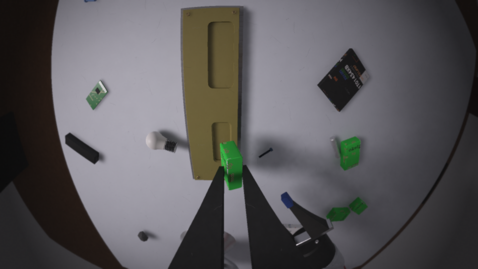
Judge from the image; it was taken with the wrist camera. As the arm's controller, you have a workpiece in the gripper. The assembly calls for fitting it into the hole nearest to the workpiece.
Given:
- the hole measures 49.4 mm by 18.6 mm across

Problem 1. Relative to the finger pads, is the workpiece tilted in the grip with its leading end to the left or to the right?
Left
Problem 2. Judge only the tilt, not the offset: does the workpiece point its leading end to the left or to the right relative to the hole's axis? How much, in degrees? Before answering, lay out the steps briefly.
Leading end at (227, 158)
20 mm back along its center line: (233, 170)
If it were straight, that would be at (227, 168)
The difference has a component of 5.5 px to the right
At about 0.98 px/mm, that's 5.5 / 0.98 = 5.6 mm
Its back end leans asin(5.6 / 20) = 16° that way, so its leading end points to the left
Answer: 16 deg left
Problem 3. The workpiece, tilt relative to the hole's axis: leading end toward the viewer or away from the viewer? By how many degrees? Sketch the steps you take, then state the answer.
Leading end at (227, 158)
20 mm back along its center line: (233, 170)
If it were straight, that would be at (227, 168)
The difference has a component of 2.0 px away from the viewer
At about 0.78 px/mm, that's 2.0 / 0.78 = 2.6 mm
Its back end leans asin(2.6 / 20) = 7° that way, so its leading end points toward the viewer
Answer: 7 deg toward
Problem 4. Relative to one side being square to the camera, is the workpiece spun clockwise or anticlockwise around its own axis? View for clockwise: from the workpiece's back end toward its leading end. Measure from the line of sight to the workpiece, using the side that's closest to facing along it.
Clockwise
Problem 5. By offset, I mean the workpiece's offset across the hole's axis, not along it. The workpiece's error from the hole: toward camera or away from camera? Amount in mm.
Away from camera, 10.5 mm.
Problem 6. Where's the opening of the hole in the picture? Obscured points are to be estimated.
(221, 143)
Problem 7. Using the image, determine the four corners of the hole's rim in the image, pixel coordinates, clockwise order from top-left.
(212, 123), (229, 123), (230, 161), (215, 161)
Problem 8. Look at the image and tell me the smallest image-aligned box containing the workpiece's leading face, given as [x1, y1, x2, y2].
[220, 140, 234, 173]
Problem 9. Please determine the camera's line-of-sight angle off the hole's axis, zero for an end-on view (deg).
28
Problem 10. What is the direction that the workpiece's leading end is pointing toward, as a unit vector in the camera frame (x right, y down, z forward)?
[-0.32, -0.53, 0.78]
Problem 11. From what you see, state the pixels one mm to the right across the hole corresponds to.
0.9
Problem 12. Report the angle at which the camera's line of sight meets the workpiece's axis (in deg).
44
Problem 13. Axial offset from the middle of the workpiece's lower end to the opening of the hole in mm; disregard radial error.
14.3 mm
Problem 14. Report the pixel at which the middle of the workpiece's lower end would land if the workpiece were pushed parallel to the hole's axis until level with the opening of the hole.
(227, 151)
